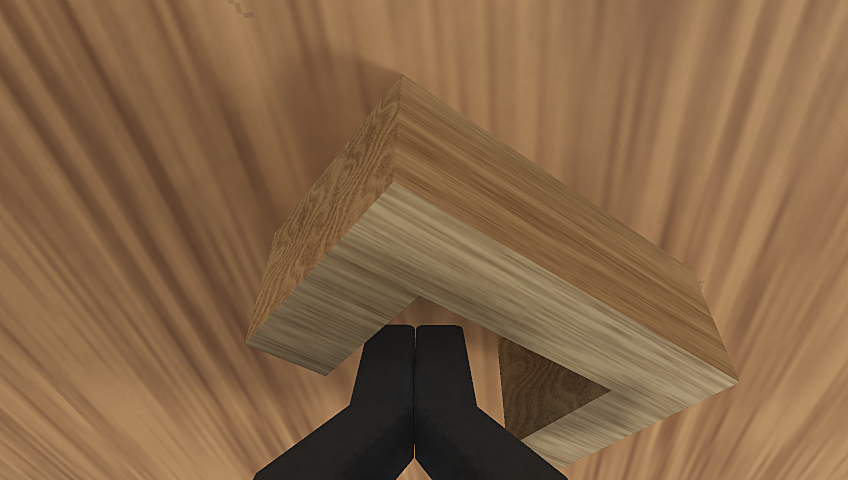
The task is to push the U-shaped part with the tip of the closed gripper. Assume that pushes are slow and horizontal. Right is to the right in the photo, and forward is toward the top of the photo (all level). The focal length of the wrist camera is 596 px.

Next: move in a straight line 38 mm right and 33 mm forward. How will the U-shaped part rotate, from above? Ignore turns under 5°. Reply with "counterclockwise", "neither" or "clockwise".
counterclockwise

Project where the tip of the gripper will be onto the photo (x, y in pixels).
(637, 248)

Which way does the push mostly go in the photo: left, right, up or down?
right

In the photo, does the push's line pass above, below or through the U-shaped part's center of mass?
Below it

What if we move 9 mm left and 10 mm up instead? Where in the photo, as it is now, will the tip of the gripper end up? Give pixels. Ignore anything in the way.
(371, 401)

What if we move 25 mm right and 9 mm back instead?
(531, 384)
